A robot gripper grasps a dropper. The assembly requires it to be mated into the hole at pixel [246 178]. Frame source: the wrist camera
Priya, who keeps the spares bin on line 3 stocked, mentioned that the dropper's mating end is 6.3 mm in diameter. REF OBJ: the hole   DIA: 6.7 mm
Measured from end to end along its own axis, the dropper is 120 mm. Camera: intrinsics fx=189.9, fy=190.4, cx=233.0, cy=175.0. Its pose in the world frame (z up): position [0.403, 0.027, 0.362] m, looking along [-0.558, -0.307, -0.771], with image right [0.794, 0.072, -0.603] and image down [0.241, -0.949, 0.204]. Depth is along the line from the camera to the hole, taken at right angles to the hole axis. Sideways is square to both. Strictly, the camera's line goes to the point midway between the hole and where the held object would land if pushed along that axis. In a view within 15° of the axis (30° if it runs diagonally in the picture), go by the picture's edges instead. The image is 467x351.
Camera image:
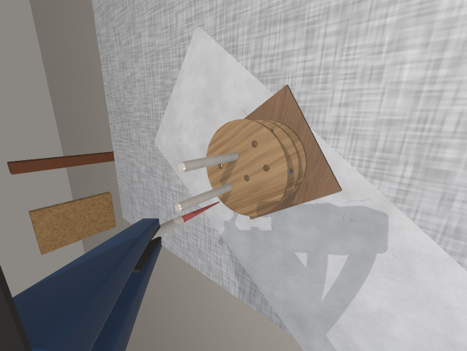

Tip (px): (219, 201)
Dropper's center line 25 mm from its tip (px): (202, 209)
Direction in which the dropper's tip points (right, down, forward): [0.60, -0.21, 0.77]
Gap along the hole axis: 11.1 mm
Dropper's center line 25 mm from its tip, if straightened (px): (202, 209)
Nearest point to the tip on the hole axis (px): (240, 180)
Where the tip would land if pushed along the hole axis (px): (225, 198)
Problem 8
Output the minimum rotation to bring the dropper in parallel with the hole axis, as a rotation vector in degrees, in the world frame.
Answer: [0, 0, 0]
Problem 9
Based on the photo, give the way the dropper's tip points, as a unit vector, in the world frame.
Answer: [0.00, 0.00, -1.00]
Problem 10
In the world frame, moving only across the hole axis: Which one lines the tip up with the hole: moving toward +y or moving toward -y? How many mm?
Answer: 31.4 mm +y
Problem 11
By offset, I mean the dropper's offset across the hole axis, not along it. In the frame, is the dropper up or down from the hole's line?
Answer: It's down from the line in the frame.
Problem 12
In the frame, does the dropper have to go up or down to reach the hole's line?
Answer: It has to go up in the frame.
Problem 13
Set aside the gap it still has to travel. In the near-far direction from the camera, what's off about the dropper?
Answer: It's too far from the camera.
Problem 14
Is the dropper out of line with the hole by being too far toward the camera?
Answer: No
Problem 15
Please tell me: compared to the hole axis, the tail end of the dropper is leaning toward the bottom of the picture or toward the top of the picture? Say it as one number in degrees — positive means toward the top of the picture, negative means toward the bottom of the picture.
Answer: 0
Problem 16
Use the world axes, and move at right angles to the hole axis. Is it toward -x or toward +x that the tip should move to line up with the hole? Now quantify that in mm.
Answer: 24.9 mm +x
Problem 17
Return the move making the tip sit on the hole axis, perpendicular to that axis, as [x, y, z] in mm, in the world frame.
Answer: [24.9, 31.4, 0.0]
